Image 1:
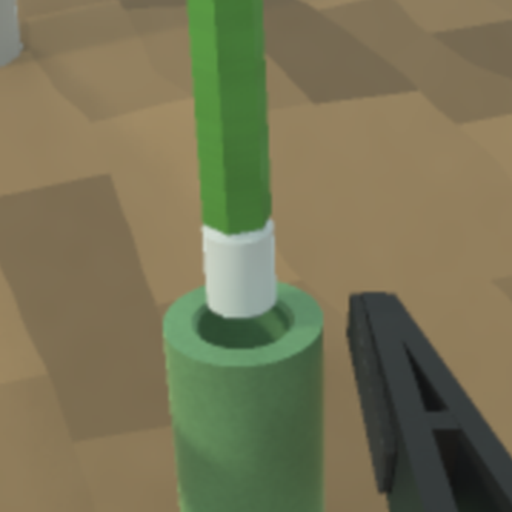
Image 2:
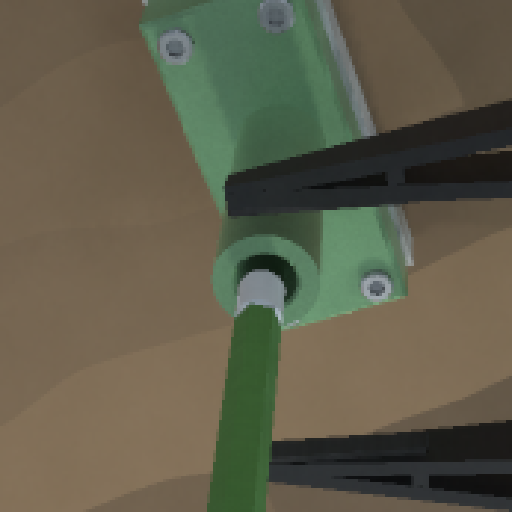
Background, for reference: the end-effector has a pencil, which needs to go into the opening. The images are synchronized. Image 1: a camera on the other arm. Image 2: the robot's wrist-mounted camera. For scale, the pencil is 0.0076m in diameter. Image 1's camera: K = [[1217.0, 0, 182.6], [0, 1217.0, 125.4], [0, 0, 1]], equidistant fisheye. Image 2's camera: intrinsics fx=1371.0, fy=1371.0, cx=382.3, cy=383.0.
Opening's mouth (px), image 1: (243, 320)
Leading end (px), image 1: (242, 306)
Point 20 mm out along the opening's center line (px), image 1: (234, 156)
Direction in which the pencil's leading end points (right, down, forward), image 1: [0.07, 0.91, 0.40]
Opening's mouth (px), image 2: (266, 282)
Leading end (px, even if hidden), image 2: (262, 287)
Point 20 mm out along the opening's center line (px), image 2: (258, 348)
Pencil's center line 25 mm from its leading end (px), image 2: (252, 372)
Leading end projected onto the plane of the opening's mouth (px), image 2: (262, 282)
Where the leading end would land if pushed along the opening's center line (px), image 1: (242, 317)

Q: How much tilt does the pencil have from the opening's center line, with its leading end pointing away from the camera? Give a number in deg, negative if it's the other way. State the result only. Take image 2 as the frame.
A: 0
